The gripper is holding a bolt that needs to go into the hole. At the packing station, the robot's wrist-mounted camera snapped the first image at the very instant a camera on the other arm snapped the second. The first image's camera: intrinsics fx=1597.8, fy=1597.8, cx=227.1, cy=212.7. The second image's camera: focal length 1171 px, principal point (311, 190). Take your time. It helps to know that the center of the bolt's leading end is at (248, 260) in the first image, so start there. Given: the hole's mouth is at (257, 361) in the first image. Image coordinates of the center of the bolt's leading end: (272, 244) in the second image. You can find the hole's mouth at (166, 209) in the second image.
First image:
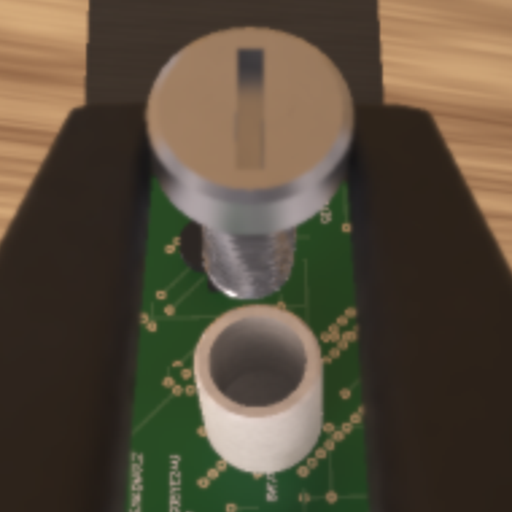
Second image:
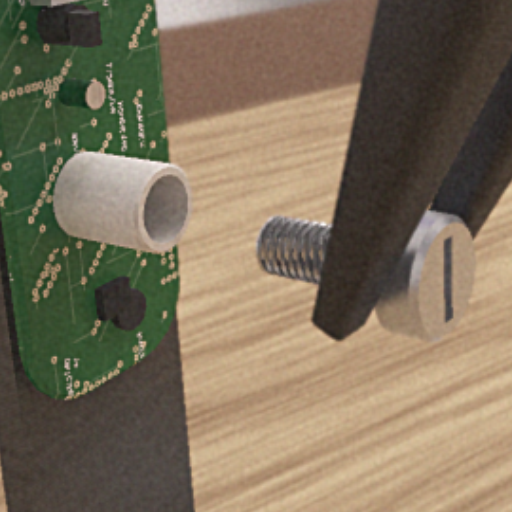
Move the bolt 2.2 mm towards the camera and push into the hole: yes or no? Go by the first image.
No. Swing the bolt's rear end 3° left, pivoting on its tip. Then make that move, and guide it straight in.
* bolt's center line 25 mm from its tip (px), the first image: (250, 113)
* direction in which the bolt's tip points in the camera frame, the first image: [0.01, 0.46, 0.89]
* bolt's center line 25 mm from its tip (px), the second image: (442, 278)
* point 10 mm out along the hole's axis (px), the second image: (225, 219)
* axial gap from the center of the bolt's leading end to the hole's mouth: 17.5 mm
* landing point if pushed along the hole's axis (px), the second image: (167, 224)
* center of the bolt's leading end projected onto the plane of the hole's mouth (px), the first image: (257, 340)
